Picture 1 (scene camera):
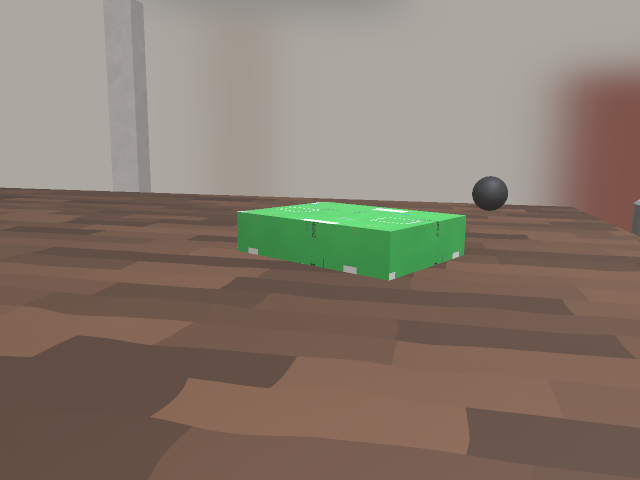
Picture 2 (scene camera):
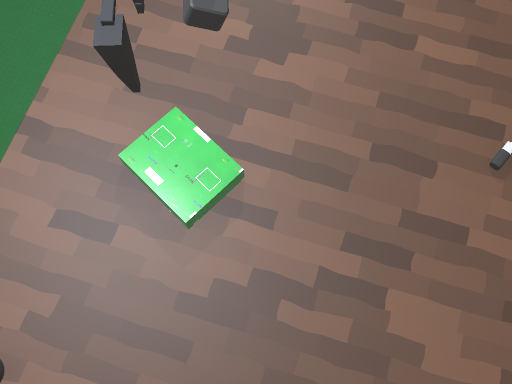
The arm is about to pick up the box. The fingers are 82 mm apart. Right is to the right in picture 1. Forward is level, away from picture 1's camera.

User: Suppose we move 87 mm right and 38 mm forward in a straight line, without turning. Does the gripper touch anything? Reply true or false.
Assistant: false
